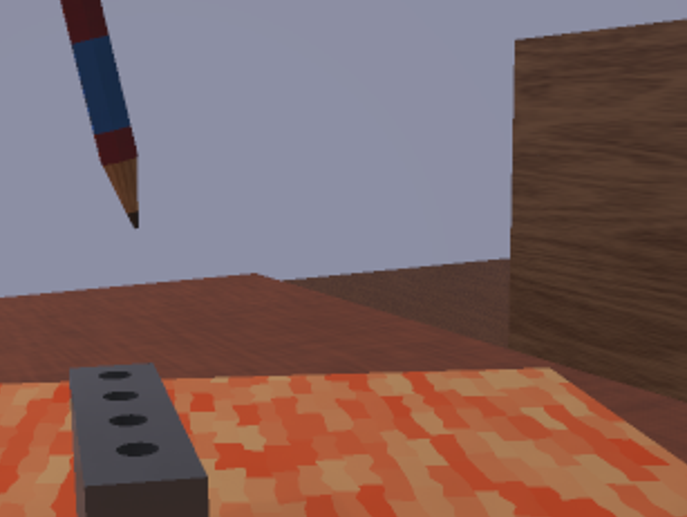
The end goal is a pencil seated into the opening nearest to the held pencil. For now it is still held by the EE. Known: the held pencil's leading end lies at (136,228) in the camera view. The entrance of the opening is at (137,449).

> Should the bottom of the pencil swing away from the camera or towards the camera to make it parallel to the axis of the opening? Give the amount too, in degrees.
Towards, 3.0°

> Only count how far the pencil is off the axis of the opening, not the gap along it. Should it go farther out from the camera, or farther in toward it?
Farther out from the camera, 3.2 mm.

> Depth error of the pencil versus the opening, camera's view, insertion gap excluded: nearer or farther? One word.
nearer

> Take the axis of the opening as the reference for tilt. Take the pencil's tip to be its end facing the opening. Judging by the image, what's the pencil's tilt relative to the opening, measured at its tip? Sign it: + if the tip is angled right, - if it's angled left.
11.4°

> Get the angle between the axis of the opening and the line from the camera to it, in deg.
71.7°

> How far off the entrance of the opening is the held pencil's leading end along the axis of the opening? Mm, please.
43.6 mm

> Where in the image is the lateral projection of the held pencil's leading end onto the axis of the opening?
(127,226)

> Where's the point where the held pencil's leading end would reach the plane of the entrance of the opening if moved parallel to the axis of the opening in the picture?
(145,454)
